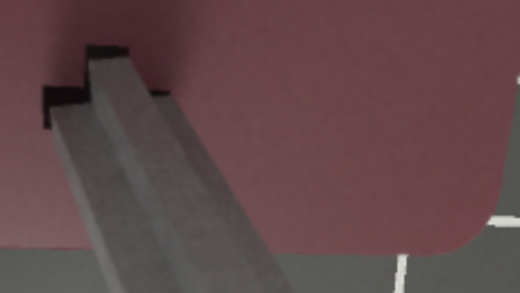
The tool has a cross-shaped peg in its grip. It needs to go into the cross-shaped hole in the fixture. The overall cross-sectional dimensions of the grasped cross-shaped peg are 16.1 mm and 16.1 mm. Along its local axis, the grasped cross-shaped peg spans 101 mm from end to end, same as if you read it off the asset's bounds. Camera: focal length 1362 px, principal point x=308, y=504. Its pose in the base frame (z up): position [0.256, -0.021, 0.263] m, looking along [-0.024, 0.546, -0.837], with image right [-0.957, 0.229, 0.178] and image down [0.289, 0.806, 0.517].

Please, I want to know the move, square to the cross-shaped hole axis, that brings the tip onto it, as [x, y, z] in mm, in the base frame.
[0.5, -0.4, 0.0]
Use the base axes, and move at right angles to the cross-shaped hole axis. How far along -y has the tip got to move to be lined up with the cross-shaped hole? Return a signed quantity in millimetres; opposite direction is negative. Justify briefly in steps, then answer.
Move right ≈ -0.5 mm, along [-0.99, 0.12, 0.00]
Move to the far side ≈ -0.4 mm, along [0.12, 0.99, 0.00]
y: -0.5 × 0.12 + -0.4 × 0.99 = -0.5 mm
So: 0.5
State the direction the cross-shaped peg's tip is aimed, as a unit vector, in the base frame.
[0.09, -0.09, -0.99]
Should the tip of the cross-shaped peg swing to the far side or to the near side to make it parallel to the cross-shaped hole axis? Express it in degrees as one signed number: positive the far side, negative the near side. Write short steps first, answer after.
If it were straight, the cross-shaped peg would be seen about 16° from end-on
It's seen about 21° from end-on
Its tail end leans 21 - 16 = 5° to the far side, so its tip points to the near side
So: 5
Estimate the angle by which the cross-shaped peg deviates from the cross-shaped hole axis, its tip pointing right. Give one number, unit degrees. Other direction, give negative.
-6
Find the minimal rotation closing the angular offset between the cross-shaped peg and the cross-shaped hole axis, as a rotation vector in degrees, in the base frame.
[5, 5, 0]
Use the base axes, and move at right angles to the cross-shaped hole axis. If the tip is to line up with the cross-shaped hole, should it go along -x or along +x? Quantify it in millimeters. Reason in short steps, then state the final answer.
Move right ≈ -0.5 mm, along [-0.99, 0.12, 0.00]
Move to the far side ≈ -0.4 mm, along [0.12, 0.99, 0.00]
x: -0.5 × -0.99 + -0.4 × 0.12 = 0.4 mm
So: 0.4 mm +x
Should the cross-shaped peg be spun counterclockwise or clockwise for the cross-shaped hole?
Clockwise
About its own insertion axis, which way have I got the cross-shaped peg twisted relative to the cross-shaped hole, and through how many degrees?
Counterclockwise, through 6 degrees.
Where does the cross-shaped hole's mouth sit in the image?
x=106, y=110
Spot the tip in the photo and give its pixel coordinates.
x=112, y=117
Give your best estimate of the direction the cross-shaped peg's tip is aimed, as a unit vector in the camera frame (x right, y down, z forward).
[-0.28, -0.56, 0.78]
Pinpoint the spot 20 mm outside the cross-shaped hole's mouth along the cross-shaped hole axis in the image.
x=115, y=155
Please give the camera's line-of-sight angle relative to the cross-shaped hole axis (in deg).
16
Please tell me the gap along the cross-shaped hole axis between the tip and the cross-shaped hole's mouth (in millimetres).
2.7
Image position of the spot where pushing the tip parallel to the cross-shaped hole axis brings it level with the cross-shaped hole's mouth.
x=111, y=112
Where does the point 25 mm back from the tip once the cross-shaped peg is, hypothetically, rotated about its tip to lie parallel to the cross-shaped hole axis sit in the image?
x=124, y=178
